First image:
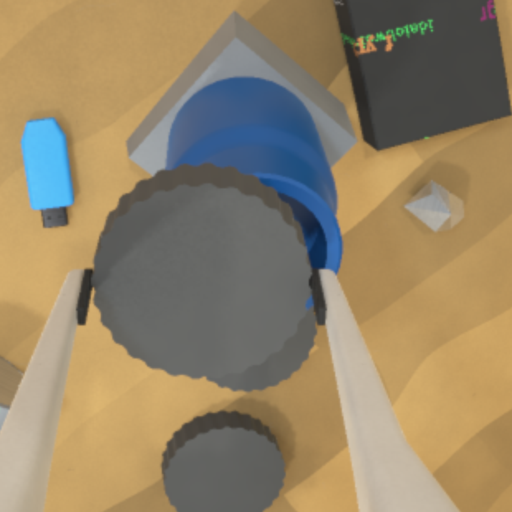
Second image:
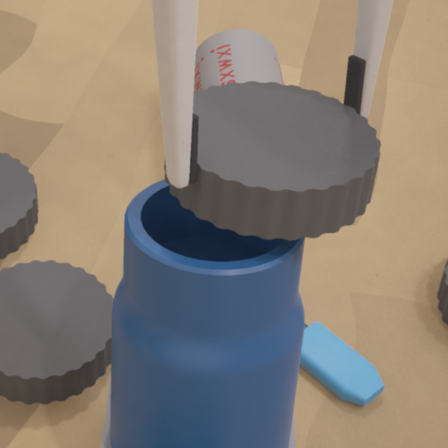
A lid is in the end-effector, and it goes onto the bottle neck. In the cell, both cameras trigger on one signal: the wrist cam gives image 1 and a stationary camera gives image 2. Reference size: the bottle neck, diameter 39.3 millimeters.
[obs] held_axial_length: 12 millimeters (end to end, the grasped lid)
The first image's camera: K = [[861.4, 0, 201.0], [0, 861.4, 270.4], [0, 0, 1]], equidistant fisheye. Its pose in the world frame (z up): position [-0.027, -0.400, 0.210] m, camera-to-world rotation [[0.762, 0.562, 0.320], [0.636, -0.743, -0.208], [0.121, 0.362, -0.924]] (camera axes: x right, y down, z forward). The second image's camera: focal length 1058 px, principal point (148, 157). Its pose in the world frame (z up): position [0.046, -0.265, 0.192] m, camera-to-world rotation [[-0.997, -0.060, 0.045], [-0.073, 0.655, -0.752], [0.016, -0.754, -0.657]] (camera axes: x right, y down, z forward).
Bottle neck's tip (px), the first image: (256, 255)
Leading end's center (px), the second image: (267, 178)
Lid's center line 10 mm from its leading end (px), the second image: (272, 138)
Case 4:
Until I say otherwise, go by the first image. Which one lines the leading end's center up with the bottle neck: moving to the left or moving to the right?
Right
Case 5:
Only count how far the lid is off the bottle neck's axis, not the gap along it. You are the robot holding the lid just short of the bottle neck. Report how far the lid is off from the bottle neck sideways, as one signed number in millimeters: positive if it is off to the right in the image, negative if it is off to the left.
-11.9 mm
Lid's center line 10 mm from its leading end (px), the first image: (201, 283)
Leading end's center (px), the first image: (201, 261)
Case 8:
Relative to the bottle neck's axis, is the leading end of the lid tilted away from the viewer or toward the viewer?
Away
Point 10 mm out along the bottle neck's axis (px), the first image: (258, 277)
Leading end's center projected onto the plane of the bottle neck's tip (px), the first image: (201, 245)
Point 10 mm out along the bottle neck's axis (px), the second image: (217, 178)
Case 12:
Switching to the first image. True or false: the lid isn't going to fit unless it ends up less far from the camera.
False
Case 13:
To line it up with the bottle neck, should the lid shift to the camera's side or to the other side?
the other side
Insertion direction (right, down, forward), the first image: [0.00, -0.49, 0.87]
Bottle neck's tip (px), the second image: (215, 217)
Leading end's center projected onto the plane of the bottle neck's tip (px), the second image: (264, 205)
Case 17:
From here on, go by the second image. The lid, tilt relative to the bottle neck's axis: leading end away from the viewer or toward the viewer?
Away
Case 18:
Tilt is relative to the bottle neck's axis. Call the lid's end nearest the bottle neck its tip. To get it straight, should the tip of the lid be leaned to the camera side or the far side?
Lean it 2° to the camera side.
